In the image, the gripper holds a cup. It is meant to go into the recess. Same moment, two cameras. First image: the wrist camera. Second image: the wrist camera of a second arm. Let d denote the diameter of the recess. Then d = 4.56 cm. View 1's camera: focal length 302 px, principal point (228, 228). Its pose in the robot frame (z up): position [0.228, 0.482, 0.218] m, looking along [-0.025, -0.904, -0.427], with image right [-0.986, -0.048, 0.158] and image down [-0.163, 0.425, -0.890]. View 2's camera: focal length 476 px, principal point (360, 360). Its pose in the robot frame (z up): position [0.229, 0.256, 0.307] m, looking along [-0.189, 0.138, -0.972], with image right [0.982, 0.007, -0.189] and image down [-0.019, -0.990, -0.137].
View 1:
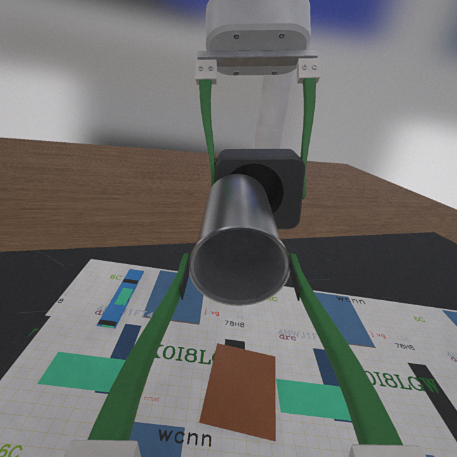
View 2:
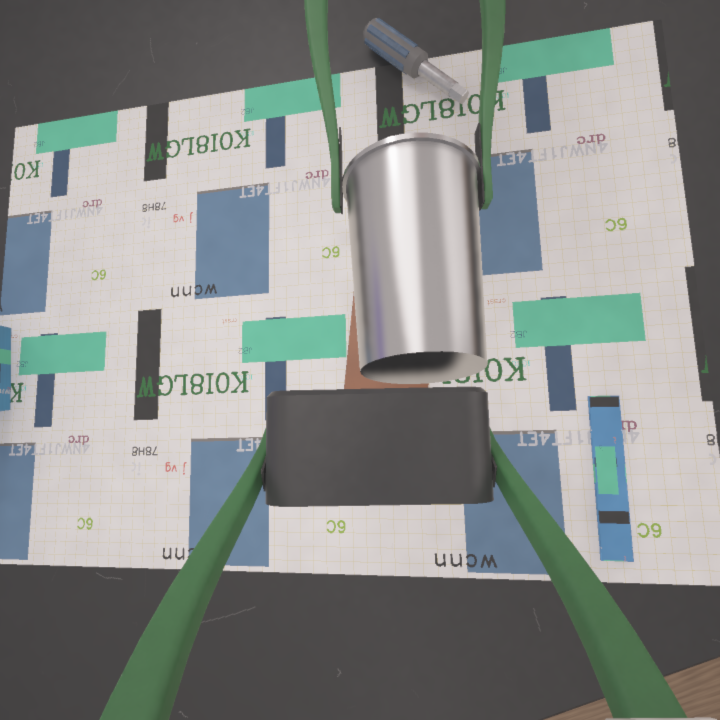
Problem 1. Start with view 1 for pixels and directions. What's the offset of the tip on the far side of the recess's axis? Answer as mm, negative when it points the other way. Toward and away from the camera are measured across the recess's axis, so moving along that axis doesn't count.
2.0

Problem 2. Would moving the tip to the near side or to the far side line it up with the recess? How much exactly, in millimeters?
2.0 mm to the near side

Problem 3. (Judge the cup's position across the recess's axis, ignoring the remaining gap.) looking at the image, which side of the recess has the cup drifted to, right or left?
left

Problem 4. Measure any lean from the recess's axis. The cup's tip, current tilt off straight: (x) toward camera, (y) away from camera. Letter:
x

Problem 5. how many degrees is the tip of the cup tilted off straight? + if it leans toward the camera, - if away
+8°
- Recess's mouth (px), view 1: (252, 193)
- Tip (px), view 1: (237, 201)
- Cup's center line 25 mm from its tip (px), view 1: (237, 219)
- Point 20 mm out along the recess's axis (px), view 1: (254, 203)
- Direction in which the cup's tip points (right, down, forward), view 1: [0.01, -0.55, 0.84]
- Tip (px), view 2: (422, 369)
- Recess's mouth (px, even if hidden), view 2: (389, 394)
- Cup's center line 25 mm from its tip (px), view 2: (418, 302)
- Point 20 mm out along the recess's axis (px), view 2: (387, 335)
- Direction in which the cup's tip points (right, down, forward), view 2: [0.03, 0.96, -0.28]
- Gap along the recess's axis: 8.4 mm
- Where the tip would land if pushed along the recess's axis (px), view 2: (423, 394)
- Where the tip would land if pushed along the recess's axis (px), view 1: (237, 197)

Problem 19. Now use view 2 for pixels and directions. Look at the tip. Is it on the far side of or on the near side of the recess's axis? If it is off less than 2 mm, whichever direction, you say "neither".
Far side

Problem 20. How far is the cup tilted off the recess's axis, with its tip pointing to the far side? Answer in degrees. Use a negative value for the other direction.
-8

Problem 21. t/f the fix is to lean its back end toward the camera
true
